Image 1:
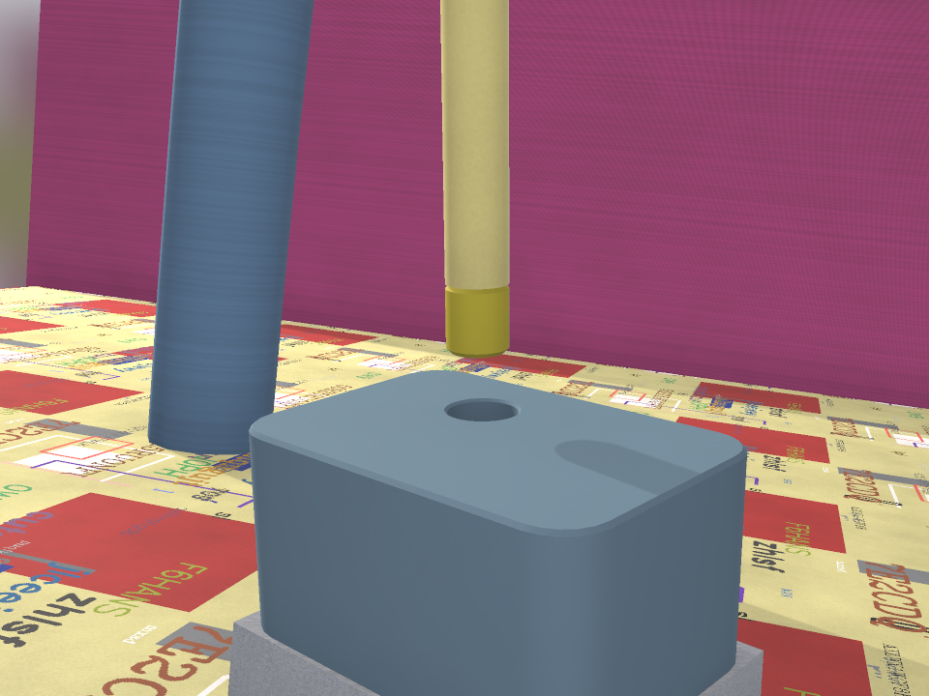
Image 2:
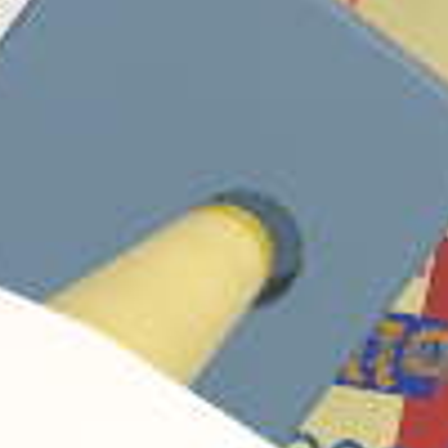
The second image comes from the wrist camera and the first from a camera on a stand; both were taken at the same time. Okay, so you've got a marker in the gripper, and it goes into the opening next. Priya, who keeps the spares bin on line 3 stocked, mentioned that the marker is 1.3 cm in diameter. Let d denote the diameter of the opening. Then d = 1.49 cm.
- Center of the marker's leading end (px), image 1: (477, 351)
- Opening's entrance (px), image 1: (482, 409)
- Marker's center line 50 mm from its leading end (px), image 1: (475, 101)
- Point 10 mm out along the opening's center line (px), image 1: (482, 363)
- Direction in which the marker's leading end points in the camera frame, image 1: [0.01, 0.97, 0.25]
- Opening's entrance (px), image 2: (240, 253)
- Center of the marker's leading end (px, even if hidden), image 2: (219, 256)
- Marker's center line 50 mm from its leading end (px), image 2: (164, 307)
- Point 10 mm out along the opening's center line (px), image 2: (233, 260)
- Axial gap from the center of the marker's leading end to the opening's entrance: 12.9 mm
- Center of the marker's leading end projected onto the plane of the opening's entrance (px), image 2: (230, 246)
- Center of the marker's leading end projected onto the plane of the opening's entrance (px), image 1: (478, 411)

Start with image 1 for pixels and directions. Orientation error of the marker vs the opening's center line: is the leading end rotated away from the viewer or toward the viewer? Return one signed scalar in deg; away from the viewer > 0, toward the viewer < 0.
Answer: 0

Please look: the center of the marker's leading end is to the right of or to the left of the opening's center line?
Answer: Left

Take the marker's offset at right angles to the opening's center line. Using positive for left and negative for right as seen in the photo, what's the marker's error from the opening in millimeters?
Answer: +0.9 mm

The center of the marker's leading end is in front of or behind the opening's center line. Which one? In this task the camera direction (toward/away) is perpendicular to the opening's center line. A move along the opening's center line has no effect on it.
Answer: In front

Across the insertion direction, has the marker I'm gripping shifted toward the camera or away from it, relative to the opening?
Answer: It has shifted toward the camera.

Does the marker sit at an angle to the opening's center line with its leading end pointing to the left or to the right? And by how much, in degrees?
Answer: 0°

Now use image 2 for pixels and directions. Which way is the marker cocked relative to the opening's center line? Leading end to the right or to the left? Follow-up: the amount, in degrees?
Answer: 0°
